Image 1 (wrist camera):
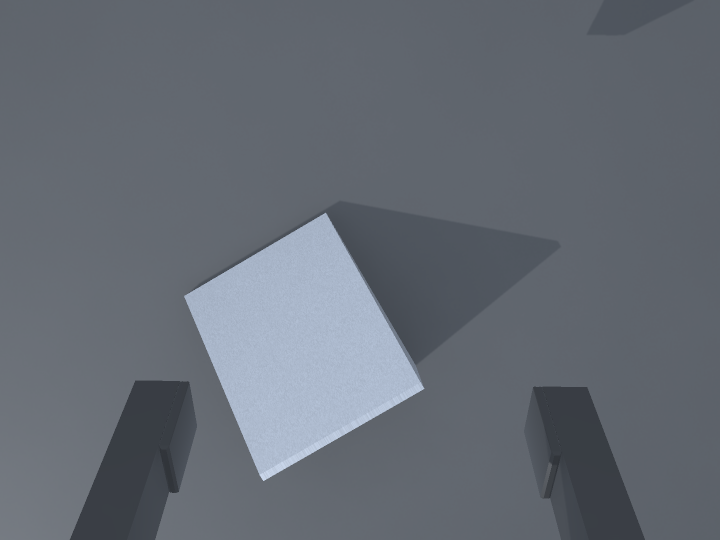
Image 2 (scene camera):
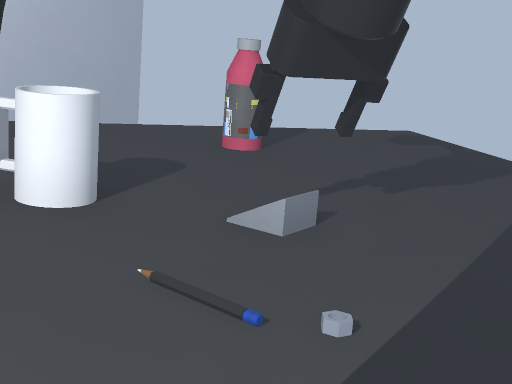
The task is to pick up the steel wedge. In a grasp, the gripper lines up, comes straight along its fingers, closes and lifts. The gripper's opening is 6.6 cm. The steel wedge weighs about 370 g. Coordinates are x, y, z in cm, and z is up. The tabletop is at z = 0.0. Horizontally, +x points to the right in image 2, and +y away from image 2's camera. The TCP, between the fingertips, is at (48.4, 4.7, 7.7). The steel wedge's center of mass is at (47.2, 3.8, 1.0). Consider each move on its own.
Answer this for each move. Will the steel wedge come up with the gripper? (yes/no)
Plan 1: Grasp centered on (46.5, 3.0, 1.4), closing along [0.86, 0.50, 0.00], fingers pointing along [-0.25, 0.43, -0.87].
no
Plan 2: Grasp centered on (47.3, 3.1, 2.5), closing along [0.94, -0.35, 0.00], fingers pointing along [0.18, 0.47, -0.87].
no
